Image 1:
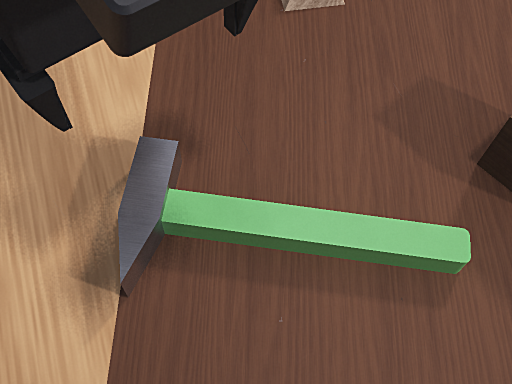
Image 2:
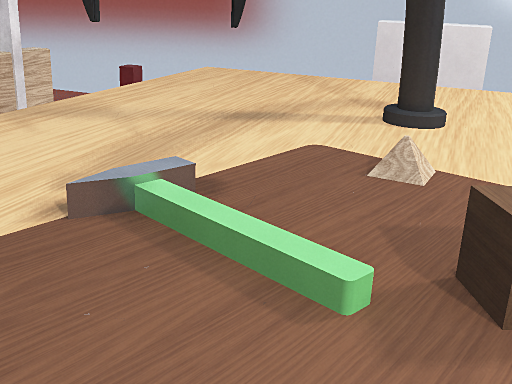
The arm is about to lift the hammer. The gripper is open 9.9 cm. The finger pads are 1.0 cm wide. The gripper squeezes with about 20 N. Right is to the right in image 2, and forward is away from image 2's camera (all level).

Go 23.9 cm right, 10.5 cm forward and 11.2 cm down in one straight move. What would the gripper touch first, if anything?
Nothing
